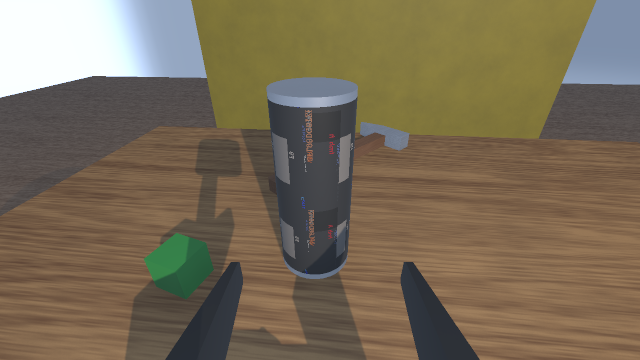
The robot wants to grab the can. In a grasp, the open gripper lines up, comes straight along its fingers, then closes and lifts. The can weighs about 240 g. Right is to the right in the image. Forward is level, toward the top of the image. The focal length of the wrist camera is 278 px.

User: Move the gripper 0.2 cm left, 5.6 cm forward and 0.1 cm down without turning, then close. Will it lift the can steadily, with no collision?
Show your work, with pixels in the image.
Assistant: Open fingertips: [259, 203] and [375, 202]
Their height above the table: 6.6 cm
Way in: clear.
The fingers overlap it by 0.6 cm from their tips.
They meet a corner or a slope.
That's too steep for friction to hold.
Answer: No

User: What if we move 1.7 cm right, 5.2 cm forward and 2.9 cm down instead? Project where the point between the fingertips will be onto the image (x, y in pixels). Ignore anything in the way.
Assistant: [345, 239]

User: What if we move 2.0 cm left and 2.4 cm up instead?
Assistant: [275, 231]

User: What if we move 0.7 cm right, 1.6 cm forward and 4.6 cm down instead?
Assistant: [333, 301]

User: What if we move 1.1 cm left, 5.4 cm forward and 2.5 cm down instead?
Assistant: [305, 234]

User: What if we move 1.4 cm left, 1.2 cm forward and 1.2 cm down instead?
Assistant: [294, 268]

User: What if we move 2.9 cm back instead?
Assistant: [322, 329]

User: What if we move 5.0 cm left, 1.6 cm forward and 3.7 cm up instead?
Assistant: [209, 186]
